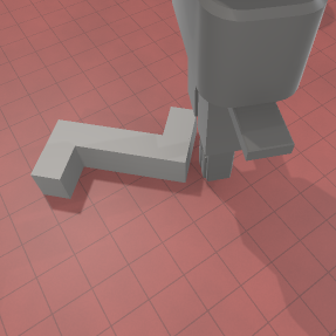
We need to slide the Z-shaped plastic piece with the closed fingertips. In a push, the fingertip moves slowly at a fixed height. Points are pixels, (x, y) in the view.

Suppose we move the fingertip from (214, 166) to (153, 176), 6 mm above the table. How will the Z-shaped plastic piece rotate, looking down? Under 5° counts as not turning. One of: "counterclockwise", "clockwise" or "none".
clockwise
